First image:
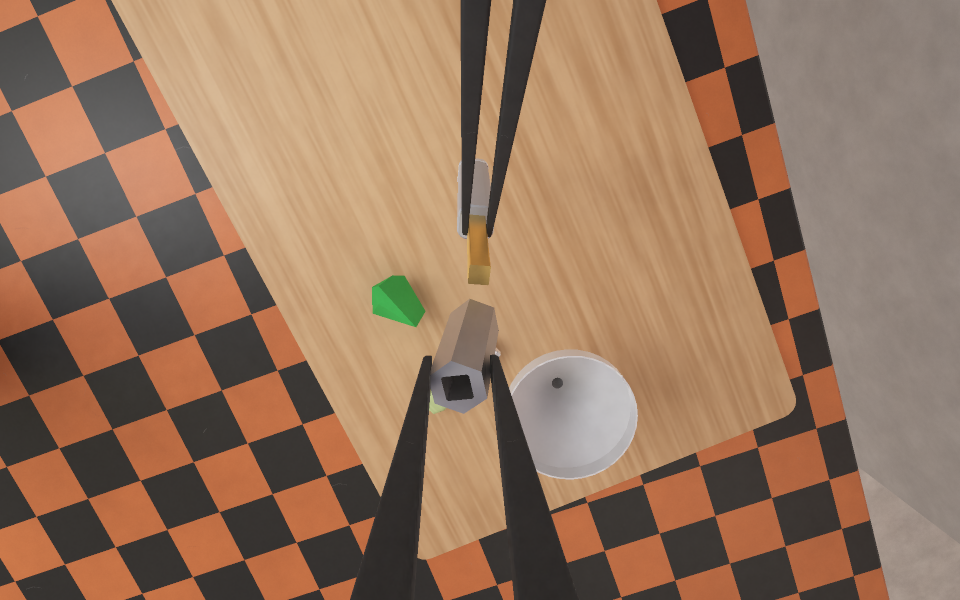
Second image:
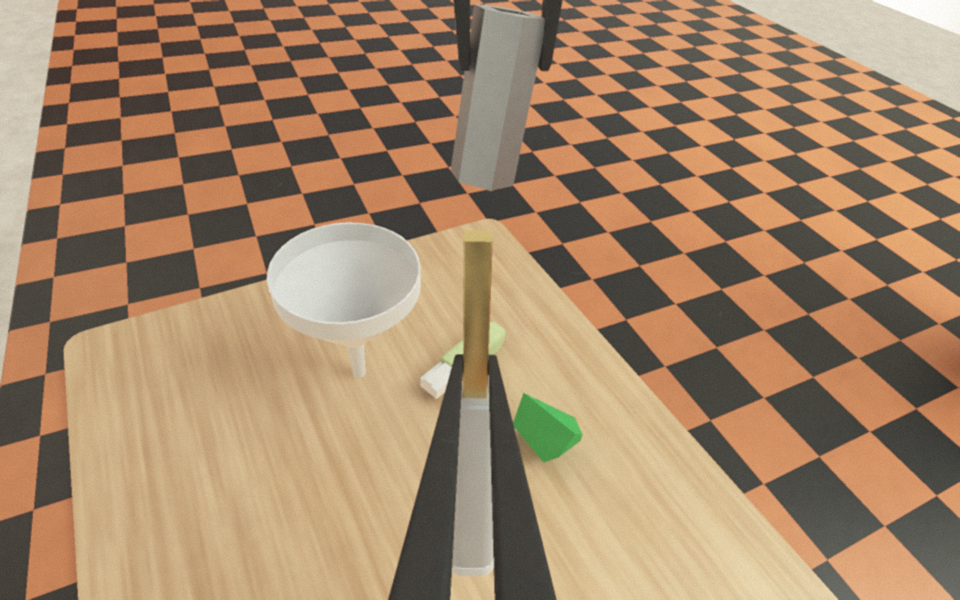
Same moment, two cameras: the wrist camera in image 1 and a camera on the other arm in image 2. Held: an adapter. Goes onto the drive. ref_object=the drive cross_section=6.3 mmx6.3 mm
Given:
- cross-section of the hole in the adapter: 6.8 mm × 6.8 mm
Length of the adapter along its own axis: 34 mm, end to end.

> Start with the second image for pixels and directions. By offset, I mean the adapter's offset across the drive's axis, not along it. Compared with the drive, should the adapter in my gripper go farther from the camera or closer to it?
It should go closer to the camera.

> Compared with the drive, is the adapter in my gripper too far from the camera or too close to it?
It's too far from the camera.

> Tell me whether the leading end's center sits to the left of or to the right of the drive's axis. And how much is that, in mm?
Right, 0.5 mm

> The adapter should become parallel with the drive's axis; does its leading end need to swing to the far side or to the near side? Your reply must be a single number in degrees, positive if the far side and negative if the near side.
-2.7

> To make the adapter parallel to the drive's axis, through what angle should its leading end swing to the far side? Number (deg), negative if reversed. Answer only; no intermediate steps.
-2.7

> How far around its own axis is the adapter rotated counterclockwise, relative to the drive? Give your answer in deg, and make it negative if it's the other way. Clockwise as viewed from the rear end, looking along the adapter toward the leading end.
16.7

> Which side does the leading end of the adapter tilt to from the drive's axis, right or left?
Left

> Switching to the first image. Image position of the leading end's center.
(474, 321)

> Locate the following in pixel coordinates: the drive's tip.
(479, 275)

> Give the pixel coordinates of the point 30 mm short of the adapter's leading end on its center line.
(460, 377)

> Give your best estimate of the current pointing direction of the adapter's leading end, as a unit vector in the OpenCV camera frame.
[0.11, -0.42, 0.90]

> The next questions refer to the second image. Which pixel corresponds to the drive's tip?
(478, 235)

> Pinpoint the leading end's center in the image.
(481, 178)

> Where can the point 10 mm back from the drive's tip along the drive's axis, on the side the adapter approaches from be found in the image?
(479, 192)

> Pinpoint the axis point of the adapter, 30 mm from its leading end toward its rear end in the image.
(506, 36)

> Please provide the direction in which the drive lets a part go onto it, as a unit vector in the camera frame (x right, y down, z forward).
[-0.02, 0.87, 0.49]

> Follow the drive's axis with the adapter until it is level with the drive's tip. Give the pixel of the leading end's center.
(480, 219)

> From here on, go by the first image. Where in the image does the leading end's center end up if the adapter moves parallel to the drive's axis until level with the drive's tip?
(474, 304)

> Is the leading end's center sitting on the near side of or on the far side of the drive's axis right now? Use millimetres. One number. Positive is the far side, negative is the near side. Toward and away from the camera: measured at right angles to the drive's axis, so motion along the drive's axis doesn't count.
10.0

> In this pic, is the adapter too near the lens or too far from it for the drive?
Too far

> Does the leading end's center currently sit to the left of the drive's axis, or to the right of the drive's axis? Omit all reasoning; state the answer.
Left

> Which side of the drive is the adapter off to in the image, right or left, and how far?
Left, 2.0 mm
